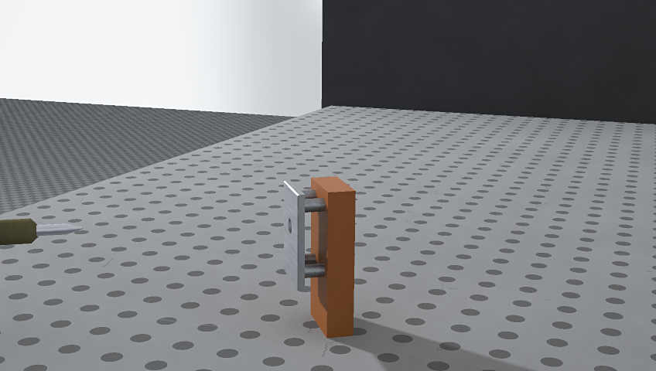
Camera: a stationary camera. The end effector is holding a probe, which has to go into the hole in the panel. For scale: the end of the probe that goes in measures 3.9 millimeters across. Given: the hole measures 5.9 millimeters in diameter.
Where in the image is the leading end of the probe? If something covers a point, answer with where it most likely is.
(83, 228)
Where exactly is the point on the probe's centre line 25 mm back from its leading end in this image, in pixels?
(9, 232)
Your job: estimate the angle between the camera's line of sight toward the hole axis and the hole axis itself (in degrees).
78.1 degrees
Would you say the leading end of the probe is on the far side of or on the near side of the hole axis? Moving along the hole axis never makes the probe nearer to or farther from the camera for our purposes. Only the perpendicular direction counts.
far side
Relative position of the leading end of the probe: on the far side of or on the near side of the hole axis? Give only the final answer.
far side
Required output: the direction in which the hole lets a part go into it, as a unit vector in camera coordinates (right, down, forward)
[0.97, -0.05, 0.25]
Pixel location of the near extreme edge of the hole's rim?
(291, 226)
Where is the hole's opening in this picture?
(289, 226)
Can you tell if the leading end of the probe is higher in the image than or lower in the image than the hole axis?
higher
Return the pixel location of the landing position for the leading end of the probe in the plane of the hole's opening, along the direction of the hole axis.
(286, 216)
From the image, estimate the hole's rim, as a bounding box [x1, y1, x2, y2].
[288, 218, 291, 233]
